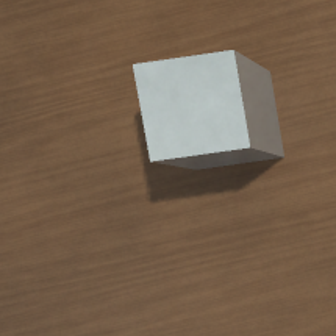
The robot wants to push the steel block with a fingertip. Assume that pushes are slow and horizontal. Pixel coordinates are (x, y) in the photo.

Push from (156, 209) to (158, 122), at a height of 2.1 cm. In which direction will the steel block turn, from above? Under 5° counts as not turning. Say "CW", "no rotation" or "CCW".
CW
